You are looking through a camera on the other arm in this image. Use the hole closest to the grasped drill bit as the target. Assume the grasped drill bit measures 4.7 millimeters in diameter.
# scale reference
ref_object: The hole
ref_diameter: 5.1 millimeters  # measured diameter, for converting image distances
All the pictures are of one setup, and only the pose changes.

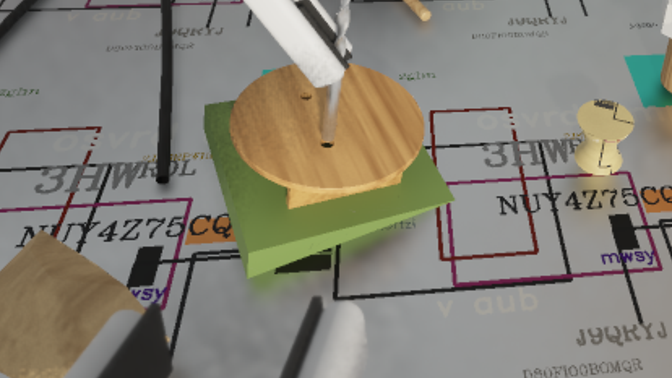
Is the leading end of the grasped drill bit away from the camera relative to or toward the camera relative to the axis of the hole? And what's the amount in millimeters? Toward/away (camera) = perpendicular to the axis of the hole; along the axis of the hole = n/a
0.0 mm

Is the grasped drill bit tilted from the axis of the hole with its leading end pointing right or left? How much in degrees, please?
0°

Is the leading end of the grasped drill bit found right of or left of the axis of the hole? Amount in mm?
0.0 mm

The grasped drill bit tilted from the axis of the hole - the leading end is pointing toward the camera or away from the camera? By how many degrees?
toward, 1°
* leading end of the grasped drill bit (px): (327, 138)
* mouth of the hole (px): (327, 143)
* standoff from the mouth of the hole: 2.3 mm

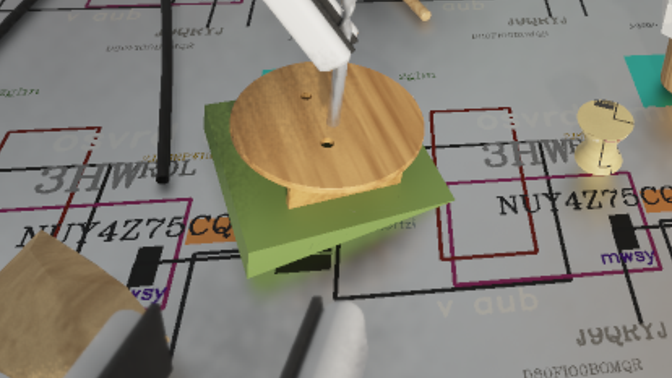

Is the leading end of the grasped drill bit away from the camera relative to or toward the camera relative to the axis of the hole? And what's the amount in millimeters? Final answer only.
toward, 1.6 mm

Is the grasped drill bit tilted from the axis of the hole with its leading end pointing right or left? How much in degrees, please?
0°

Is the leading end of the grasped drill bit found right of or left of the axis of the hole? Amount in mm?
right, 1.1 mm

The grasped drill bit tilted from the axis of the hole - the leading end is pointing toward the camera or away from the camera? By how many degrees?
0°
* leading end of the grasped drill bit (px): (332, 123)
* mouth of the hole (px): (327, 143)
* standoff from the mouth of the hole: 10.7 mm

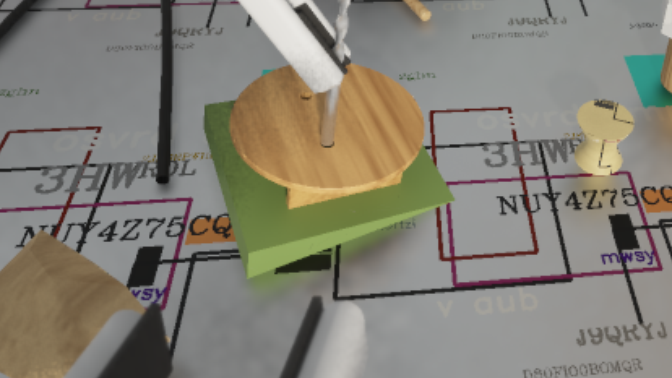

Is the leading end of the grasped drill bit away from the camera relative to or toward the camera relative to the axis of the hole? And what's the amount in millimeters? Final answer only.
0.0 mm

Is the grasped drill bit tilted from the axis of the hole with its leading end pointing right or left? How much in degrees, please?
0°

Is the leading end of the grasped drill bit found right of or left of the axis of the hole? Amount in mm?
left, 0.2 mm

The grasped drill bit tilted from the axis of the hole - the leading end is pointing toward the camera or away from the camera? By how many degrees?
0°
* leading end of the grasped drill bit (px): (326, 142)
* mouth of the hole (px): (327, 143)
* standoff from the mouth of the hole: 0.2 mm

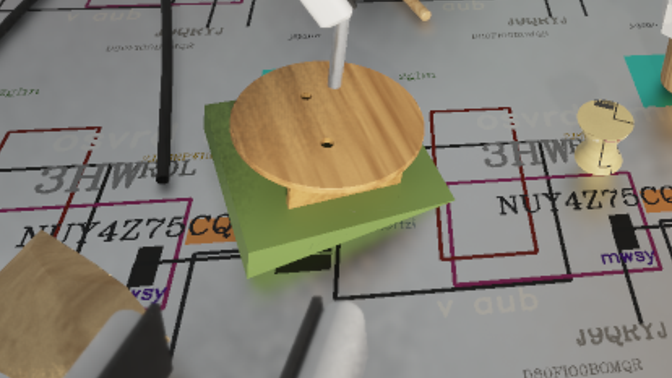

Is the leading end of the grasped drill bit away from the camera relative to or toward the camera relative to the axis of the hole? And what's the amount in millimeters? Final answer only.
0.0 mm

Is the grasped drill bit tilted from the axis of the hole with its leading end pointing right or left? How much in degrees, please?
0°

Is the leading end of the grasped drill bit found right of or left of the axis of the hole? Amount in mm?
0.0 mm

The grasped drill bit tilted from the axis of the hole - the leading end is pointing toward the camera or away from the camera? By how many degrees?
0°
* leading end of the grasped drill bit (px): (334, 85)
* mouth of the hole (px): (327, 143)
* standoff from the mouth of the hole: 26.4 mm

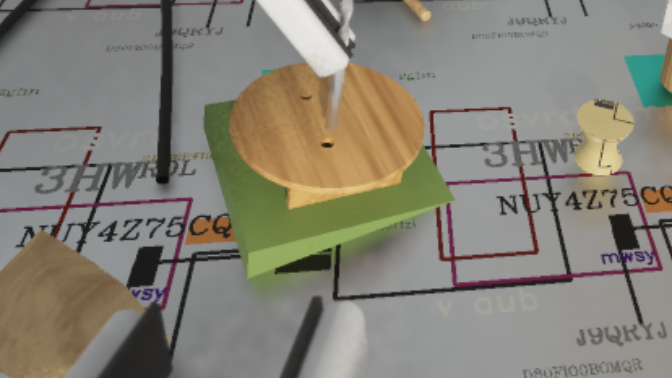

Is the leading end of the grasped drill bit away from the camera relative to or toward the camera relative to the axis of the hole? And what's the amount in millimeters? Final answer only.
away, 1.0 mm

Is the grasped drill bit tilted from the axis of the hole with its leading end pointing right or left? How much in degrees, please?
0°

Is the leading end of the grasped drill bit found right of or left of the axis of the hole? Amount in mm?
right, 0.8 mm

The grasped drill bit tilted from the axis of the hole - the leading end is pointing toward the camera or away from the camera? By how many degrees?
0°
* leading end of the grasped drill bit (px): (331, 127)
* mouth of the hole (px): (327, 143)
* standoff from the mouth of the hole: 6.4 mm

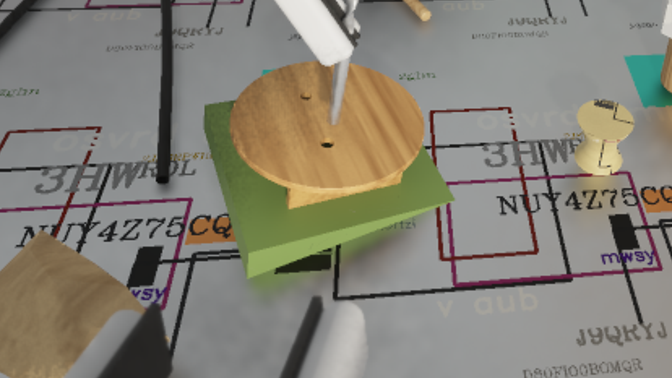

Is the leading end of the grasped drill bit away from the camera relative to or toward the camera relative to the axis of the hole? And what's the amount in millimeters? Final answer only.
toward, 0.9 mm

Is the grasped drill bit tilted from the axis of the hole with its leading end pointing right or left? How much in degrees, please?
left, 1°

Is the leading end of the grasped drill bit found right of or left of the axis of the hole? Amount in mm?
right, 1.1 mm

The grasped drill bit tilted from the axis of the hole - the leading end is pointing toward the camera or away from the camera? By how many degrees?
toward, 3°
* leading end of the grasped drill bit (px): (333, 121)
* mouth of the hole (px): (327, 143)
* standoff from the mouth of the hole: 10.9 mm

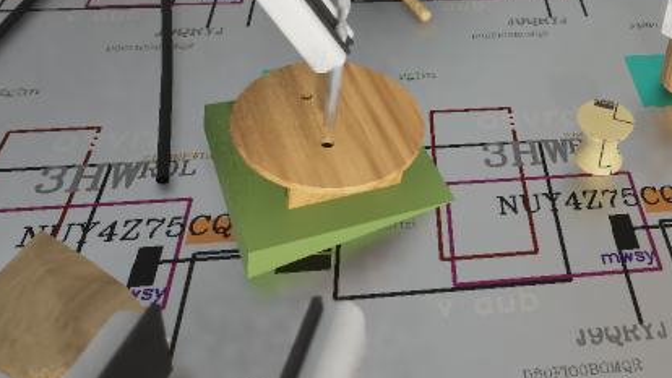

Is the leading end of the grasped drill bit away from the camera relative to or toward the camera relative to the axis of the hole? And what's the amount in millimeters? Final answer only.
away, 0.1 mm

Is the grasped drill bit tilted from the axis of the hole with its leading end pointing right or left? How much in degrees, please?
0°

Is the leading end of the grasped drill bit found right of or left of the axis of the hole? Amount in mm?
left, 0.1 mm

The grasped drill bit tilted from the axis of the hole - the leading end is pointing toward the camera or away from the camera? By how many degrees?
0°
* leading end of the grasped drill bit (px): (329, 125)
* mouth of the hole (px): (327, 143)
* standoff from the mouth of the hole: 8.1 mm

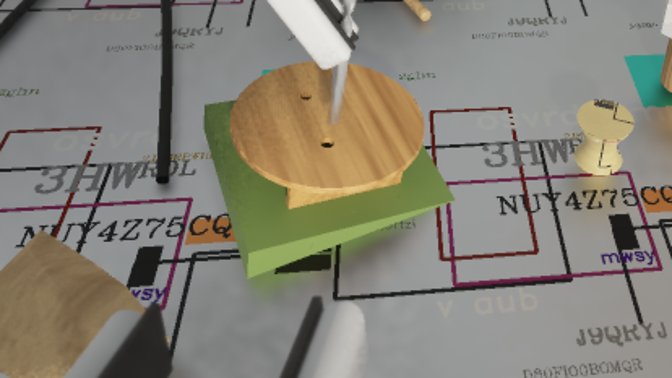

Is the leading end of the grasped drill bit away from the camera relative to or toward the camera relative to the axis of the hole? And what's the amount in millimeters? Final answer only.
away, 0.2 mm

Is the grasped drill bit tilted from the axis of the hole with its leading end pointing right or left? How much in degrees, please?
0°

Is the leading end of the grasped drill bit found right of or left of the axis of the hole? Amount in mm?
right, 1.3 mm

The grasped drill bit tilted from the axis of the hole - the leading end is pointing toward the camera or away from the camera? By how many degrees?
0°
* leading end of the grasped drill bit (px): (333, 121)
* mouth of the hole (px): (327, 143)
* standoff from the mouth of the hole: 10.1 mm
